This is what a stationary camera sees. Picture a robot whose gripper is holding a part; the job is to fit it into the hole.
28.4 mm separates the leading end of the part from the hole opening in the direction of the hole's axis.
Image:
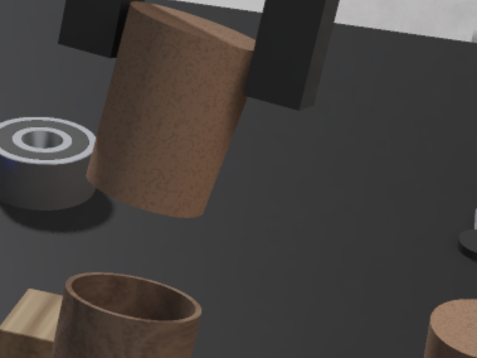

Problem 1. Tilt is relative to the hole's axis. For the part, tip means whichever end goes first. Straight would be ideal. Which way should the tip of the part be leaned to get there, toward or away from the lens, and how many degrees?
Toward the lens, 2°

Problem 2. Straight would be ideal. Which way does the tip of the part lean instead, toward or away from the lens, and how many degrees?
Away from the lens, 2°

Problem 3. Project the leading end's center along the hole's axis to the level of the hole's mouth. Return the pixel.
(121, 304)

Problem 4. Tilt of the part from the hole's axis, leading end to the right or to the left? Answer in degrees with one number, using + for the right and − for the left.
-6

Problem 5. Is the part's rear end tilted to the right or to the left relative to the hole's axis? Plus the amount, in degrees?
Right, 6 deg

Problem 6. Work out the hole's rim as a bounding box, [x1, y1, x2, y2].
[71, 274, 195, 320]

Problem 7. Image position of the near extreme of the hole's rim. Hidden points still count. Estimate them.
(130, 316)

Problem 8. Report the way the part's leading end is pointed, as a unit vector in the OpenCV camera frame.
[-0.32, 0.90, 0.29]

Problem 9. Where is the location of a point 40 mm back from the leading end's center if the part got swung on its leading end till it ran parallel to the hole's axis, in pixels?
(181, 26)

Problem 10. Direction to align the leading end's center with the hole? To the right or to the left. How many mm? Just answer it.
Right, 3 mm

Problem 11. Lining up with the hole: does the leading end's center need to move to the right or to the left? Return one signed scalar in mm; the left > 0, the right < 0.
-3

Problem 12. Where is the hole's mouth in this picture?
(134, 296)

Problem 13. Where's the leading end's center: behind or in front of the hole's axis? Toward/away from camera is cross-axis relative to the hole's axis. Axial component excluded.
In front

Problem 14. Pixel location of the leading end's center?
(145, 192)
